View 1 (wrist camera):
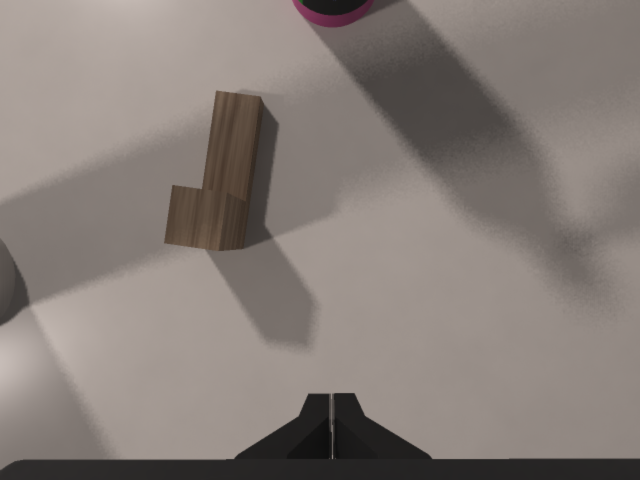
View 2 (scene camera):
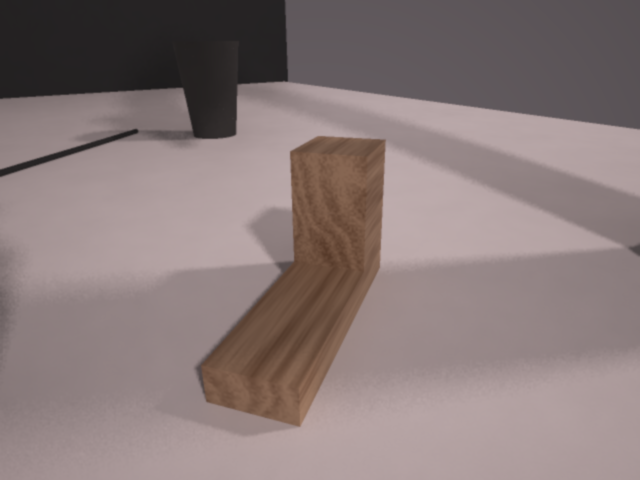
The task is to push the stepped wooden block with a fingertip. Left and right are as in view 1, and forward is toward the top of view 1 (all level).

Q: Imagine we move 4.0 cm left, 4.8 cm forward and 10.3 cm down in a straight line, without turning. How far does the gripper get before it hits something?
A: All the way
